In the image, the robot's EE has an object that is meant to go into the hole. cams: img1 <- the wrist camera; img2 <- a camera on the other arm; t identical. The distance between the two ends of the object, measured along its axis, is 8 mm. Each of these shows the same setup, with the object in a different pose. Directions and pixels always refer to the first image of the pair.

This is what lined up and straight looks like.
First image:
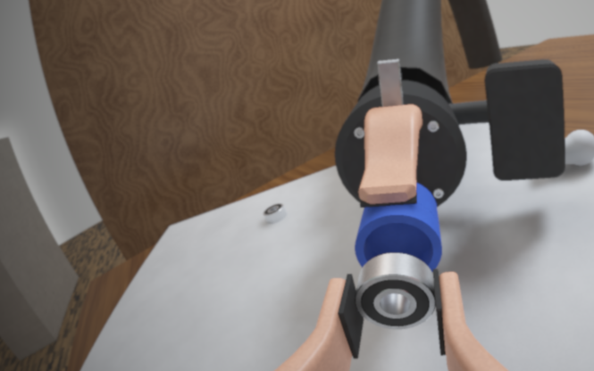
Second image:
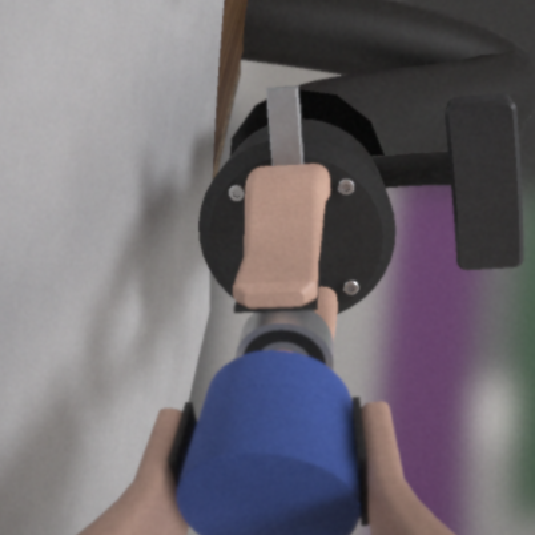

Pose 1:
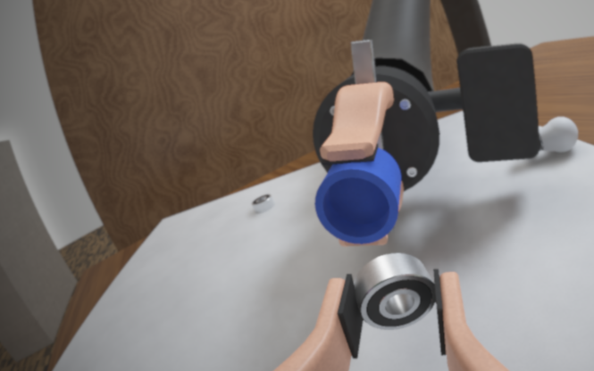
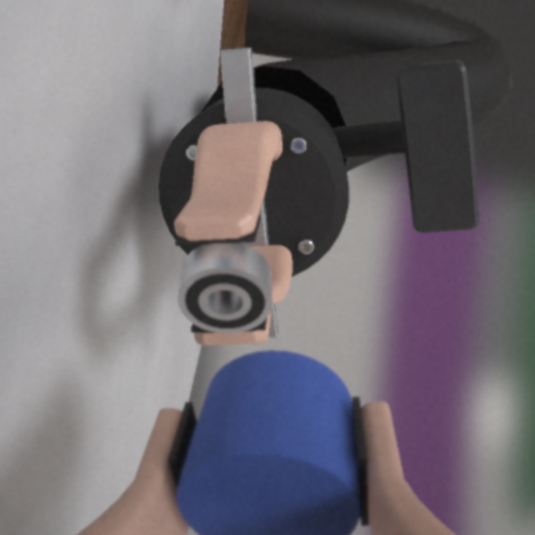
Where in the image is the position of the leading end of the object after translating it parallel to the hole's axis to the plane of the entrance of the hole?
(394, 239)
